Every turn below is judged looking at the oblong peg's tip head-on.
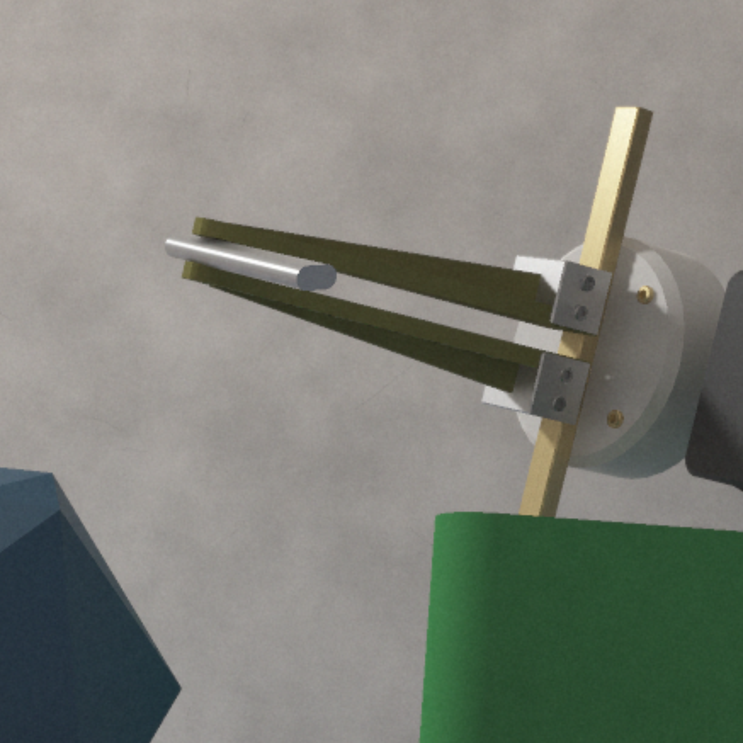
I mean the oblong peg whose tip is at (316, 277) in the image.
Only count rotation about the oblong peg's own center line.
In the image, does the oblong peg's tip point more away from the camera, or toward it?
toward
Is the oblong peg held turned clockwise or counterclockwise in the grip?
counterclockwise
